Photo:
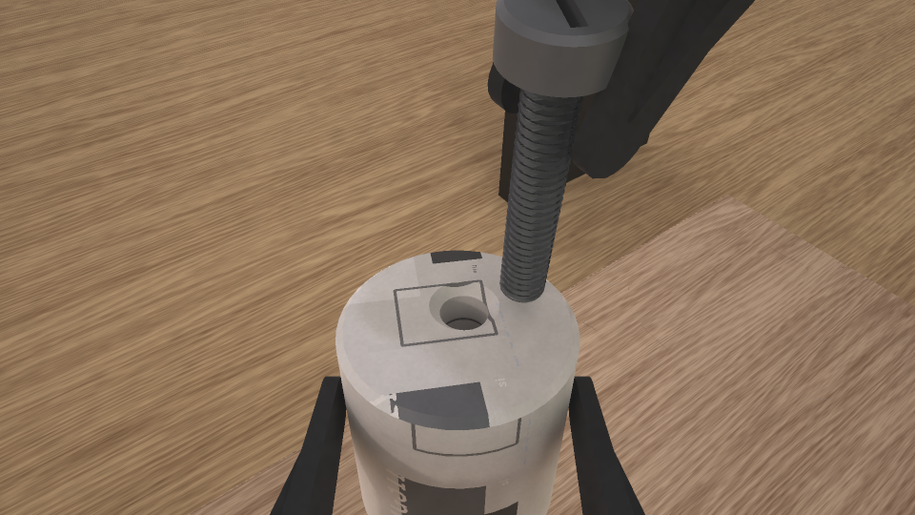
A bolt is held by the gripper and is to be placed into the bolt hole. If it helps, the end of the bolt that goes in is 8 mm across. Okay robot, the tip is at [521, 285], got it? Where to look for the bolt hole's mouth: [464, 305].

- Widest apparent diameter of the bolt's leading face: 45 px
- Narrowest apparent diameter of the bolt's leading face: 35 px
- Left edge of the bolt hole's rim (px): [439, 303]
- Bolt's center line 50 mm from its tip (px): [564, 10]
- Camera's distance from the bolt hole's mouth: 10.9 cm
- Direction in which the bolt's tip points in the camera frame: [-0.01, 0.64, 0.77]
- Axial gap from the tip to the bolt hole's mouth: 4 mm
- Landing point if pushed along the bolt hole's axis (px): [520, 300]
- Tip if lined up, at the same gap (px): [464, 289]

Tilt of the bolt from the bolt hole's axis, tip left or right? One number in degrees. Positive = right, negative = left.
-1

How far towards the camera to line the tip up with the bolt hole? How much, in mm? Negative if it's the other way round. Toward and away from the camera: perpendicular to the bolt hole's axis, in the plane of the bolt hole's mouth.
2

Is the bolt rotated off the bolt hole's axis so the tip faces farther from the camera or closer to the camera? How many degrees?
Farther, 11 degrees
